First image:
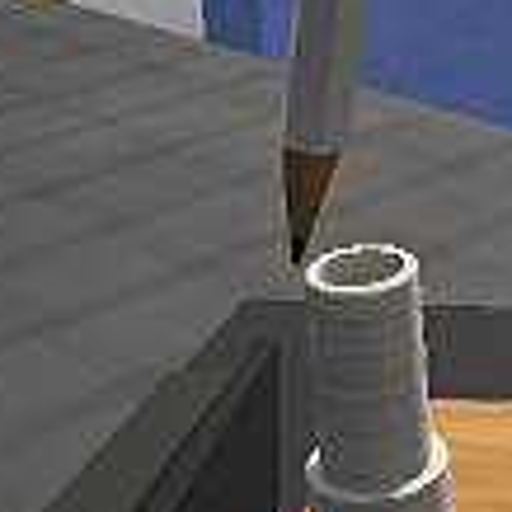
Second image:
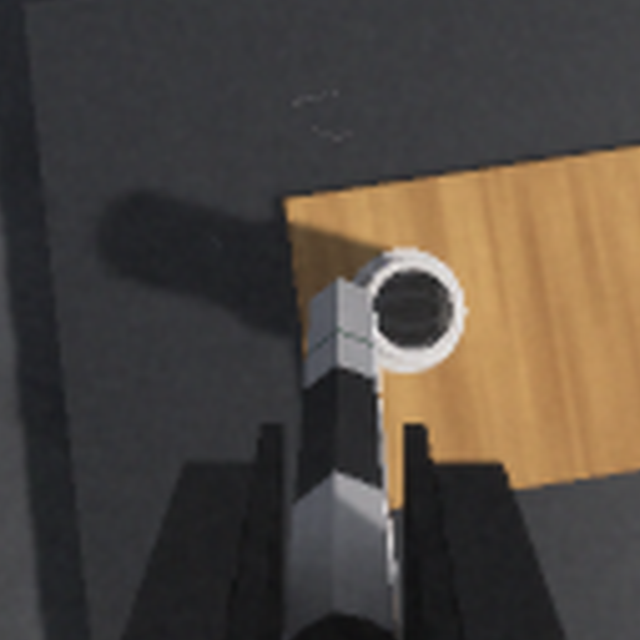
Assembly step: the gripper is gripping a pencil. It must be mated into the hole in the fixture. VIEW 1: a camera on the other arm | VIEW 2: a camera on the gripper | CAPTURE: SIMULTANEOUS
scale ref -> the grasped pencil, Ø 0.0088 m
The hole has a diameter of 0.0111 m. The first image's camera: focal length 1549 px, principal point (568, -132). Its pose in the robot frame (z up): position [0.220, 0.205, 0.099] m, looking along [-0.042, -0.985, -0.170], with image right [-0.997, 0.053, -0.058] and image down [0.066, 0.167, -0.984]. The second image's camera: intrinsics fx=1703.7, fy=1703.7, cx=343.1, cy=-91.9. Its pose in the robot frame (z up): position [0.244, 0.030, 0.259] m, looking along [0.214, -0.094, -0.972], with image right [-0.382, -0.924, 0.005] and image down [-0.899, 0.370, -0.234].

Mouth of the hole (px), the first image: (360, 268)
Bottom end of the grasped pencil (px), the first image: (296, 263)
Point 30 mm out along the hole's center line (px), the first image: (340, 37)
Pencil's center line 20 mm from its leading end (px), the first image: (316, 111)
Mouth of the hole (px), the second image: (412, 309)
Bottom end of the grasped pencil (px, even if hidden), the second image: (343, 283)
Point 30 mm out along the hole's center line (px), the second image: (423, 308)
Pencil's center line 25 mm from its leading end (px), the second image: (343, 329)
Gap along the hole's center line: 4.5 mm
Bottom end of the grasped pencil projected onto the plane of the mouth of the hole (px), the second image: (343, 284)
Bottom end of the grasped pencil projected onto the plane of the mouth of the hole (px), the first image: (299, 298)
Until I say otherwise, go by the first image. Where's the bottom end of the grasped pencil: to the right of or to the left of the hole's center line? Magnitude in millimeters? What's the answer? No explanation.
7.7 mm left
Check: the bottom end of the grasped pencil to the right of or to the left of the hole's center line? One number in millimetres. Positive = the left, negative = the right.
7.7
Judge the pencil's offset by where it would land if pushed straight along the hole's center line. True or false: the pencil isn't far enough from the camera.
True
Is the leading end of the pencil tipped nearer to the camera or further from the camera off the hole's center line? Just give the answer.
Further
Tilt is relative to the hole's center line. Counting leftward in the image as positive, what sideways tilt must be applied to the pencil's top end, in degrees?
12°
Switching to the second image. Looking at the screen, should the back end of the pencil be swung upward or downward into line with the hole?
upward
